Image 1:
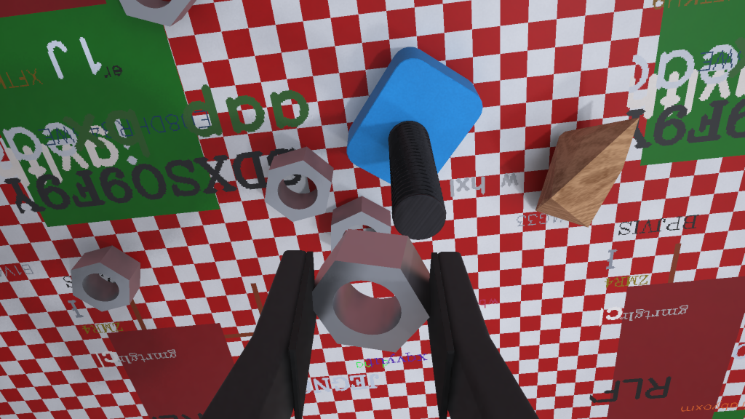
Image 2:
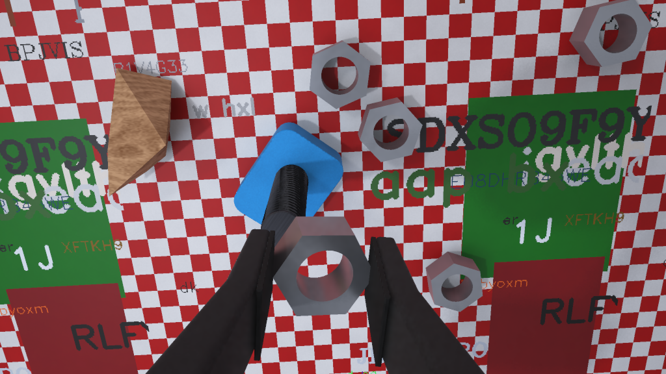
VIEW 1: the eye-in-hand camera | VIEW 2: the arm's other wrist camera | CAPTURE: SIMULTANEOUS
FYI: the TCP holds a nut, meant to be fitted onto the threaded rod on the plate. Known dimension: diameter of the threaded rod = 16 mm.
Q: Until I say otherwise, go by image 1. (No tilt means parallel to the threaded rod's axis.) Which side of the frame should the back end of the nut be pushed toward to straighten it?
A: Right

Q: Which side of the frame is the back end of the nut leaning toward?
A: Left

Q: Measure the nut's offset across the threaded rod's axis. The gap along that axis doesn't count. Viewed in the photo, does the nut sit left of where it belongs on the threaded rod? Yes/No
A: Yes

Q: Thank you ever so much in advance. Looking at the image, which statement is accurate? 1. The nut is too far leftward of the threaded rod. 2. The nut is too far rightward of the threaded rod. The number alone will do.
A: 1

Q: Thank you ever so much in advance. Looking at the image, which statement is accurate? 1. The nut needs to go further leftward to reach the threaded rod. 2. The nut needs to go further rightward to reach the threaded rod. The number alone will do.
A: 2

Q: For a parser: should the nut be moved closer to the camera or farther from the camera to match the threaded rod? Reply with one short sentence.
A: It should be moved closer to the camera.
